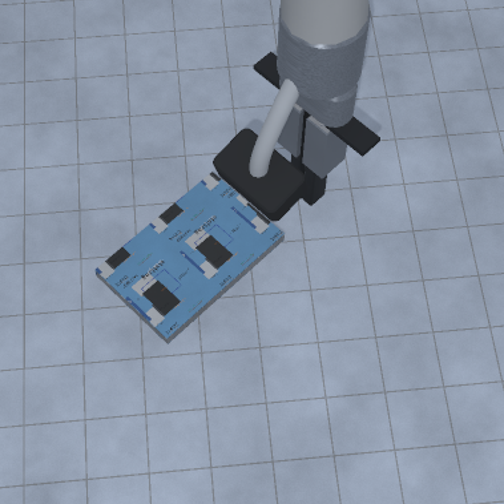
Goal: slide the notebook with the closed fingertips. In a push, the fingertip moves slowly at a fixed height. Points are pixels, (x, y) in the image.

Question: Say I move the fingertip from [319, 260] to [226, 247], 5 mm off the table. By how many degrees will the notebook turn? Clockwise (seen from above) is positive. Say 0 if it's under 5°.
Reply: -18
